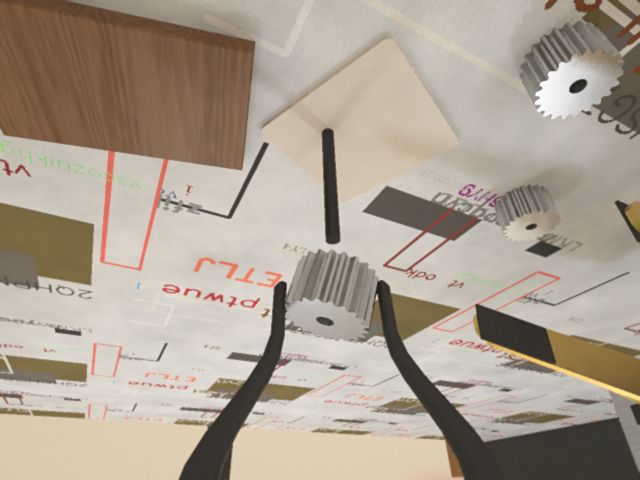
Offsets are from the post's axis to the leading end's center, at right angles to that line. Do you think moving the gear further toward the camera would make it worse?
No
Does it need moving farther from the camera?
No.
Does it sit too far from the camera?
Yes.
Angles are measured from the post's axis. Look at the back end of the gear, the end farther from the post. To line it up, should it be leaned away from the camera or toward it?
Away
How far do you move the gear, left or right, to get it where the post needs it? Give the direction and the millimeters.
1.0 mm left
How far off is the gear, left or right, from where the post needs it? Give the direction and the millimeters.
1.0 mm right
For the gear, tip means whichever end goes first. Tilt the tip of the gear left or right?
Left
